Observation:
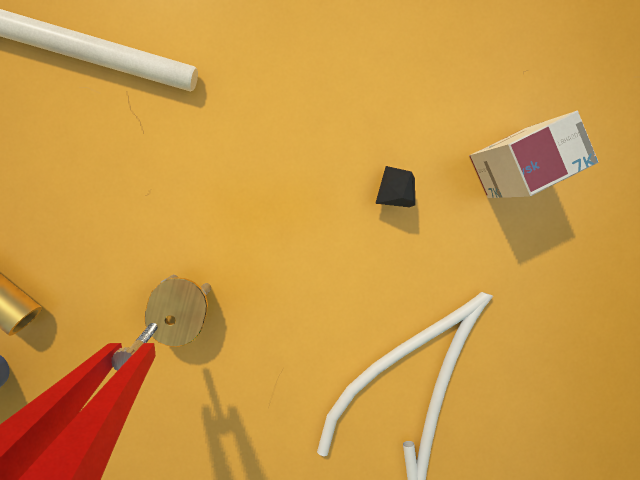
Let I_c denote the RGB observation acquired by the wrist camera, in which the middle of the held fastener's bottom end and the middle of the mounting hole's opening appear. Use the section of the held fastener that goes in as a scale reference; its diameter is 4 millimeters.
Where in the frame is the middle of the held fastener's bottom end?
[153, 326]
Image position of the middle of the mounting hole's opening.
[170, 320]
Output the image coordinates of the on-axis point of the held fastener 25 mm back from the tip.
[128, 357]
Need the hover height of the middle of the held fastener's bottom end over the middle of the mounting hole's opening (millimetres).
20.7 mm
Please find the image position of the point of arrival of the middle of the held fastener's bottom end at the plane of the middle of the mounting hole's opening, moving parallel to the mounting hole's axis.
[167, 314]
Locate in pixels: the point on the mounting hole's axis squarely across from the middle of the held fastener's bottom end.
[156, 333]
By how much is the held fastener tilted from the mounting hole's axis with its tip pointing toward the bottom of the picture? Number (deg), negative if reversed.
-10.8
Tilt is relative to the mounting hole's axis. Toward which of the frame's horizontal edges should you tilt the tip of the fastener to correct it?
Toward the bottom edge
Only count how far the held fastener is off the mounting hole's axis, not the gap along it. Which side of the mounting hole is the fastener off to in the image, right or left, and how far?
Left, 1.3 mm
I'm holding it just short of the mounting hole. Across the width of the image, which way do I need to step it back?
To the right.
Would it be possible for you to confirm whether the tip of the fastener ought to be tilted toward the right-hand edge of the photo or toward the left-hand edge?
It ought to be tilted toward the left-hand edge.
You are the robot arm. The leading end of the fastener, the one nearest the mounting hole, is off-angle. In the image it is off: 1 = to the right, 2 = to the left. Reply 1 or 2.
1
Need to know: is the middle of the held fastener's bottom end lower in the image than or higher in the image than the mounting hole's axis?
higher
